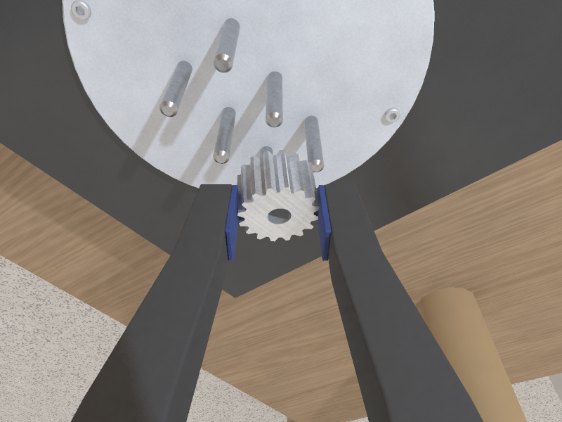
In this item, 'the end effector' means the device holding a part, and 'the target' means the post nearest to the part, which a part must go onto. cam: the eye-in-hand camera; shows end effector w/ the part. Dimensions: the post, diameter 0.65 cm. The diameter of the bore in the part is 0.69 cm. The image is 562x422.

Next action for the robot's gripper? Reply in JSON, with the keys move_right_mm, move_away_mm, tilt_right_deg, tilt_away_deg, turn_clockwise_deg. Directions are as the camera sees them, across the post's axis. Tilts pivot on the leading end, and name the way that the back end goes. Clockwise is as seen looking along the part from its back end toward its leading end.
{"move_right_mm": -0.7, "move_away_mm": -0.7, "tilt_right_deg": -5, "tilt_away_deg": -5, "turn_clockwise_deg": 0}
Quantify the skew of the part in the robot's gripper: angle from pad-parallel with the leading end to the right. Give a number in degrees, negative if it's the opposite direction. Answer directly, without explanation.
-4.5
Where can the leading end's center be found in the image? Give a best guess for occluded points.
(275, 179)
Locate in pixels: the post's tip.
(274, 121)
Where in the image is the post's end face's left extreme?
(268, 121)
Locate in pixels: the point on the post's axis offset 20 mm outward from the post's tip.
(273, 153)
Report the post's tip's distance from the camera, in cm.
15.2 cm
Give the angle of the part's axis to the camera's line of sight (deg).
44.5
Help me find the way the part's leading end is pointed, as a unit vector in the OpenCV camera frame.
[-0.08, -0.75, 0.65]
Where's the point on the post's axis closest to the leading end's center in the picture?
(273, 177)
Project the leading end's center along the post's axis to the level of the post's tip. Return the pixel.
(276, 123)
